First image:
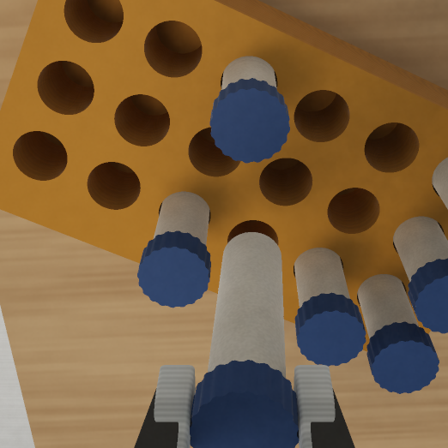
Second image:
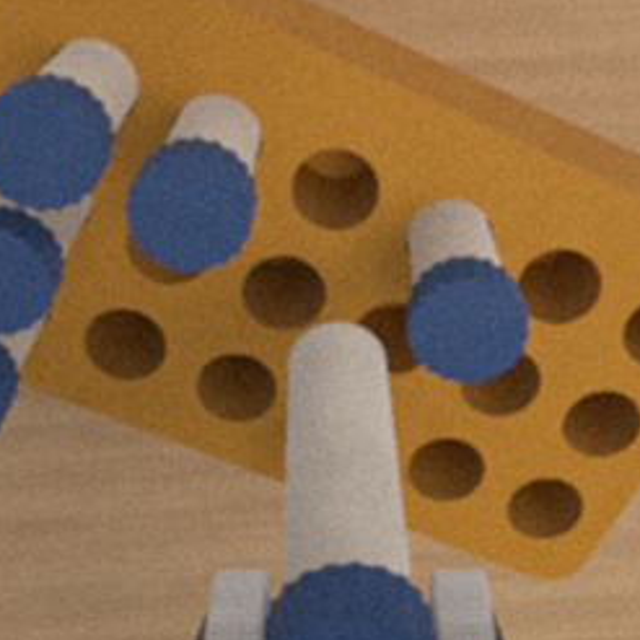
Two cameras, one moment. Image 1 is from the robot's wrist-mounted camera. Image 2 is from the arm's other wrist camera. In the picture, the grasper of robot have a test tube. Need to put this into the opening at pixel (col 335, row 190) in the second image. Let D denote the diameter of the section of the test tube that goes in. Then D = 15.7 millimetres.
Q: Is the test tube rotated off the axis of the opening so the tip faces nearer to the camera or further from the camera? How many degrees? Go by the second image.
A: nearer, 2°
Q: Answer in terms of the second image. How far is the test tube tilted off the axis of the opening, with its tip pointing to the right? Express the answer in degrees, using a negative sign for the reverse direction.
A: -2
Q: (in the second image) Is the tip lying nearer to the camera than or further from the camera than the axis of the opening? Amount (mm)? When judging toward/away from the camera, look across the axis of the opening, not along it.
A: further, 16.2 mm
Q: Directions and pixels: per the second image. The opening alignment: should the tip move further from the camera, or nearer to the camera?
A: nearer
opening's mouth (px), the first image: (252, 242)
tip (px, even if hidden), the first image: (252, 256)
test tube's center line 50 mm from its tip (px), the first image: (246, 382)
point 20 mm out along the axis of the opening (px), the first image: (253, 277)
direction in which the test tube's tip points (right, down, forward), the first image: [0.03, -0.35, 0.94]
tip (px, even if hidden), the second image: (337, 360)
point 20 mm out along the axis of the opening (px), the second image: (334, 234)
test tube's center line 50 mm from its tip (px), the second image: (347, 589)
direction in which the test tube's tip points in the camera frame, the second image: [-0.03, -0.45, 0.89]
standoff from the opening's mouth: 34.3 mm
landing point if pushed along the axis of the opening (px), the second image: (339, 267)
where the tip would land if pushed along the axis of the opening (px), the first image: (251, 198)
